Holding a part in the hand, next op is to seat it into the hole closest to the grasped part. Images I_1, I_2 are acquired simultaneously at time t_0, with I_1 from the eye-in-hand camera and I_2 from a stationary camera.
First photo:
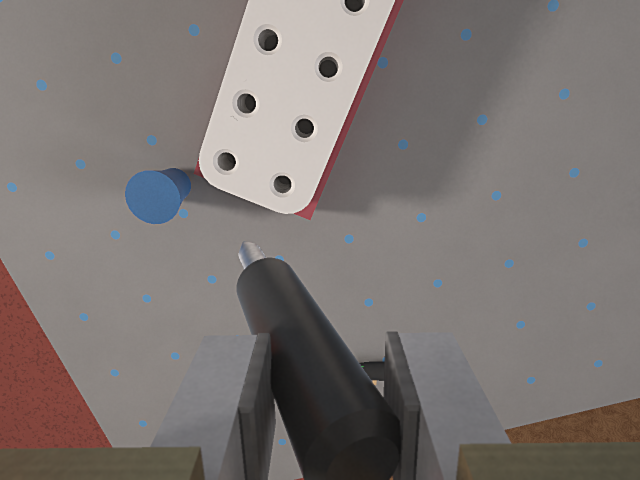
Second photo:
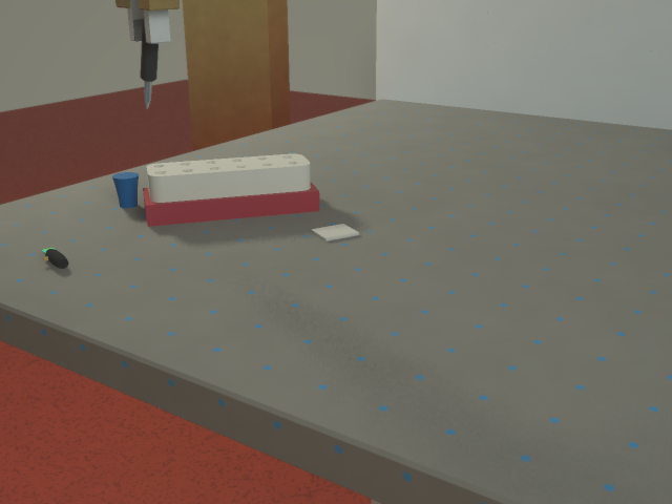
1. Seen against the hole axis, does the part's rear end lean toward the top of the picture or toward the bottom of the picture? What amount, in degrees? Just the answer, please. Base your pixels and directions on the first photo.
down, 1 degree

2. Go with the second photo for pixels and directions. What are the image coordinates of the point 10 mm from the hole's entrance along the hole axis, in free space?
x=159, y=161

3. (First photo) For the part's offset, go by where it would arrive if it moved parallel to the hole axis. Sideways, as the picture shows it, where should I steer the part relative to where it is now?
Further right

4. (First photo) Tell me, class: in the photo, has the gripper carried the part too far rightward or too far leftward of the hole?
It has carried it too far leftward.

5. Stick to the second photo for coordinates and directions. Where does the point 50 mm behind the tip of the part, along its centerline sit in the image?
x=149, y=52

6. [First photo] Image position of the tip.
x=244, y=242

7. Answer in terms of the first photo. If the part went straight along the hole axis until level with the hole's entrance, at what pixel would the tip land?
x=268, y=197

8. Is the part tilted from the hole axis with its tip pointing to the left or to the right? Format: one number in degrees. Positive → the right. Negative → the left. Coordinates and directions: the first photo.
-20

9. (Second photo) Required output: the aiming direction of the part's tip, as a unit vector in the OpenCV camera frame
[-0.18, 0.78, 0.59]

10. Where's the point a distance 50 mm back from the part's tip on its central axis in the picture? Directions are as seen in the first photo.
x=294, y=339

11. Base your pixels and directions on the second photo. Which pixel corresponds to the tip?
x=146, y=108

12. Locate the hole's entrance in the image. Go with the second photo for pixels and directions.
x=160, y=172

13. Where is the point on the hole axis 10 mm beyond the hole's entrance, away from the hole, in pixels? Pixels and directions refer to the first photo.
x=279, y=190

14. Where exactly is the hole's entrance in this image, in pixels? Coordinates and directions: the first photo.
x=282, y=185

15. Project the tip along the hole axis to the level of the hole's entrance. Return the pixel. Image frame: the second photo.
x=152, y=172

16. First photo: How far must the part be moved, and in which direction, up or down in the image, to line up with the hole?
4.8 mm up

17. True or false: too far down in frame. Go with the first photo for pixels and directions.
True

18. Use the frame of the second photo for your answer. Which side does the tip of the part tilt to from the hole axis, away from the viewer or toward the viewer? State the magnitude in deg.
away, 18 degrees
